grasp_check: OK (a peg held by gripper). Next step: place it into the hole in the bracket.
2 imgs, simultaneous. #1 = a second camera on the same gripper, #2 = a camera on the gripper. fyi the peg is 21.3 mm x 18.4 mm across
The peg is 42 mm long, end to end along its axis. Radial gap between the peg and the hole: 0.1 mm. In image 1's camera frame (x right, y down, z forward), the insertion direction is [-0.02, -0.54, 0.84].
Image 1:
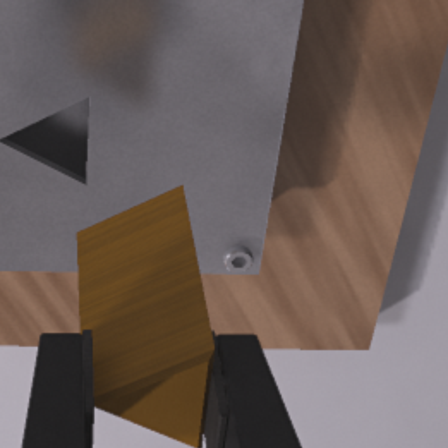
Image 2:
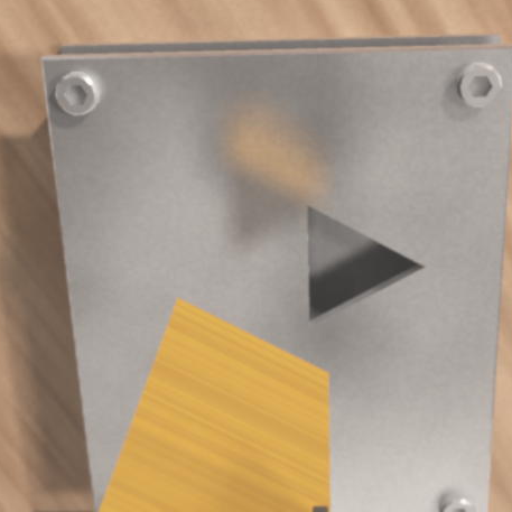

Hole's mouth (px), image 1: [57, 141]
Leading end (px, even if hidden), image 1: [144, 229]
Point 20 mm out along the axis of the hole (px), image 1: [56, 198]
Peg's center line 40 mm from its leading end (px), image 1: [165, 396]
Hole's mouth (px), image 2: [347, 267]
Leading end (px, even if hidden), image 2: [232, 368]
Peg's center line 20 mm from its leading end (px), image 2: [212, 472]
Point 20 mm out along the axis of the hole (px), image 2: [353, 328]
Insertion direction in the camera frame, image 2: [0.05, -0.31, 0.95]
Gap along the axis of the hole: 29.7 mm
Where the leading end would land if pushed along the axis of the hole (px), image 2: [249, 270]
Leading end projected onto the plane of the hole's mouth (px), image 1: [134, 141]
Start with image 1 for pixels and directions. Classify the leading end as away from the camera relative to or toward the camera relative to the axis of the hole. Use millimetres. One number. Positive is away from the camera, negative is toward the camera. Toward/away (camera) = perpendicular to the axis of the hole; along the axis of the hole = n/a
0.8
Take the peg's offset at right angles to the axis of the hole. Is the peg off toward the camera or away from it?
away
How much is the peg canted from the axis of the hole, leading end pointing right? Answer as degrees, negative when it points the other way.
-1
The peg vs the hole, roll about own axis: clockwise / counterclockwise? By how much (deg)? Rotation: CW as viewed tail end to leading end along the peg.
0°
